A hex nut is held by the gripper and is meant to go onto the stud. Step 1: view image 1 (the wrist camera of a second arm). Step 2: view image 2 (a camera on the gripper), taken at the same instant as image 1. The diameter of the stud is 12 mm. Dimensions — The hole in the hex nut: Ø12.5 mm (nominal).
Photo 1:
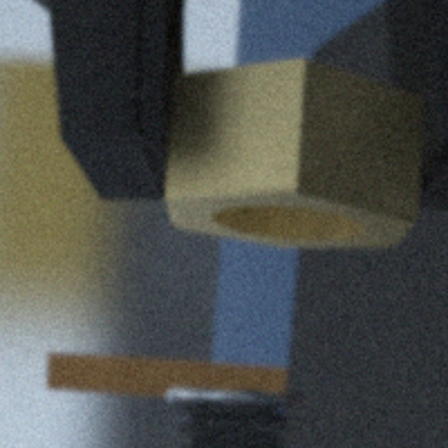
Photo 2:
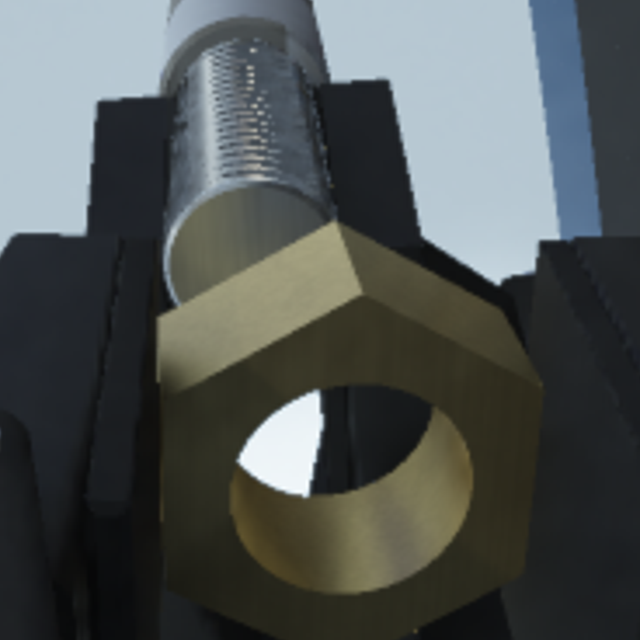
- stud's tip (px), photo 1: [236, 391]
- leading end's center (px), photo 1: [288, 224]
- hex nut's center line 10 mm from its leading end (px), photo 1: [296, 108]
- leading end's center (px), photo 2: [327, 401]
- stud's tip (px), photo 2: [253, 266]
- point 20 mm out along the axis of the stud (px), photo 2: [260, 417]
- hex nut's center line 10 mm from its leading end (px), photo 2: [352, 490]
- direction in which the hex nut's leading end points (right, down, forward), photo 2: [-0.06, -0.33, 0.94]
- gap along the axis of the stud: 13.6 mm
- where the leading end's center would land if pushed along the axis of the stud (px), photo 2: [314, 301]
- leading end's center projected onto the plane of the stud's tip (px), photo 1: [285, 391]

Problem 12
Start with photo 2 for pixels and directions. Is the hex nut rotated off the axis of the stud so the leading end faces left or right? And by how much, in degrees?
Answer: 3.8 degrees left

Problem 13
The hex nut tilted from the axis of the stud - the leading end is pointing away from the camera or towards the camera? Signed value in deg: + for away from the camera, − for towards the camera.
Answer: +0.6

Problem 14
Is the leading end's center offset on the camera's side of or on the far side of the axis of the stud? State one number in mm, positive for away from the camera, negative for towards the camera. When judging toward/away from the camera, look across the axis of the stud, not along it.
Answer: +2.9

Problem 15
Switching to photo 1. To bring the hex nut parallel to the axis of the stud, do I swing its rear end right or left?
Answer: left

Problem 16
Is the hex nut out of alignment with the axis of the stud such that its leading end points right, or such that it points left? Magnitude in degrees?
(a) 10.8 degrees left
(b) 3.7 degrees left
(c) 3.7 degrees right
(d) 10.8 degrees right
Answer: b
